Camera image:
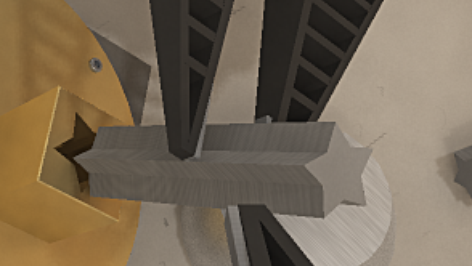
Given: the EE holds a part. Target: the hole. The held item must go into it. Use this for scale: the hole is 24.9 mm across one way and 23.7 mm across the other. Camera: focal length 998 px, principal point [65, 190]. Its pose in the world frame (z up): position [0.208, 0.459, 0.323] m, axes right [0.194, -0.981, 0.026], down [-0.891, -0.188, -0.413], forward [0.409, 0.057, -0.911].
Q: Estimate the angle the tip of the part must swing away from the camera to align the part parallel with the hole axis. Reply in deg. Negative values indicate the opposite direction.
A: -12
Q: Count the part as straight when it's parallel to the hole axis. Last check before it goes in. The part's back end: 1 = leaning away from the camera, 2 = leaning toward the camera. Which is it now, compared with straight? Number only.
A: 2
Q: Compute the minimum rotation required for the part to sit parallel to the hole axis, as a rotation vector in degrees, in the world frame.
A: [1, 14, 10]
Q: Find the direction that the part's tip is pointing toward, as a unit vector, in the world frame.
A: [0.29, 0.55, -0.78]
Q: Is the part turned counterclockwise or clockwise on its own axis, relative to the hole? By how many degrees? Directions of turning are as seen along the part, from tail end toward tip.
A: Clockwise, 2°
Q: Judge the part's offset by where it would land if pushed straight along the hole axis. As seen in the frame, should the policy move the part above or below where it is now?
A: Above
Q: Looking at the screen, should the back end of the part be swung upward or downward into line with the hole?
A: upward
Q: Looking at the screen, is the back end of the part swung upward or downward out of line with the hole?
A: downward
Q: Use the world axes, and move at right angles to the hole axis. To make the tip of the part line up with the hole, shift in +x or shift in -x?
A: +x
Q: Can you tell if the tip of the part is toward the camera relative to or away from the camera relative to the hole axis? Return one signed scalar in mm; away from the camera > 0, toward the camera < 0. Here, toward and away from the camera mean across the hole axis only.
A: +1.0
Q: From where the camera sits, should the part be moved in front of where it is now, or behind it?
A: in front
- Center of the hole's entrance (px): [89, 153]
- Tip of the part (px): [104, 162]
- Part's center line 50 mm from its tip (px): [211, 167]
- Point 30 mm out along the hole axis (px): [157, 125]
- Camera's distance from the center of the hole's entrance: 29.5 cm
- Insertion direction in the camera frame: [-0.59, 0.22, 0.77]
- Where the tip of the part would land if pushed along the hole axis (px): [97, 165]
